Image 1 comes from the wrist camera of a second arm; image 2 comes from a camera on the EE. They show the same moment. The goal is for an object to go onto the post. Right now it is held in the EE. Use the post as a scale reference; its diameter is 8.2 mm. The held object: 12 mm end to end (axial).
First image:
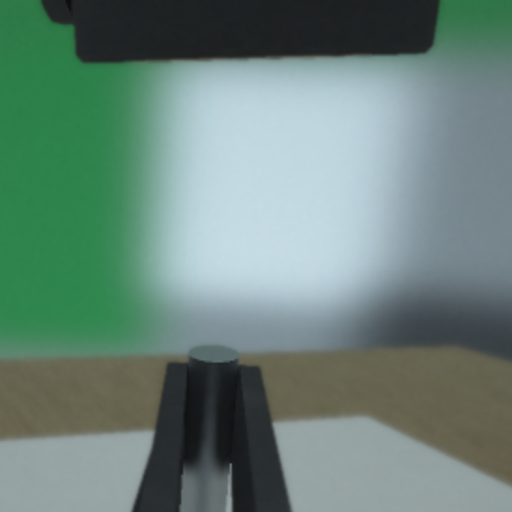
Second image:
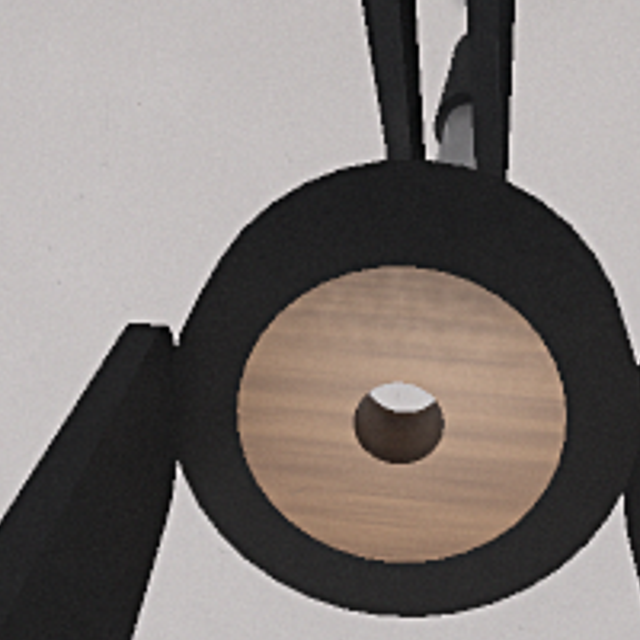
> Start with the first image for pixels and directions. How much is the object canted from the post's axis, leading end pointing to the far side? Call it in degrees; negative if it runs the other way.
2
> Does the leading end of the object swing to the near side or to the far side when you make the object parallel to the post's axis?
Near side
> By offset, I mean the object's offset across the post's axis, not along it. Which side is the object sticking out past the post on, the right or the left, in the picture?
right
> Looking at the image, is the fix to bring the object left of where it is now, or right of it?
The fix is to bring it left.
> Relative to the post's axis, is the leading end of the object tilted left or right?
Right
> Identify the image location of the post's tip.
[213, 353]
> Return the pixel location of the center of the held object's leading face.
[249, 59]
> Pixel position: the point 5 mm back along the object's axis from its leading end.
[250, 14]
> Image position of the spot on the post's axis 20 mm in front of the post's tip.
[223, 221]
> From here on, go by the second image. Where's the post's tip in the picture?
[447, 239]
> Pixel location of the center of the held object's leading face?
[404, 374]
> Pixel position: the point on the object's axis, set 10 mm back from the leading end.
[399, 415]
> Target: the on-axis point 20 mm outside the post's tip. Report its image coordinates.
[436, 295]
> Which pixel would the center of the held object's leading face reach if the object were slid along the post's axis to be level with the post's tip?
[432, 244]
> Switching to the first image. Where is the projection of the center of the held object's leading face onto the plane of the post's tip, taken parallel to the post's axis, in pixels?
[226, 352]
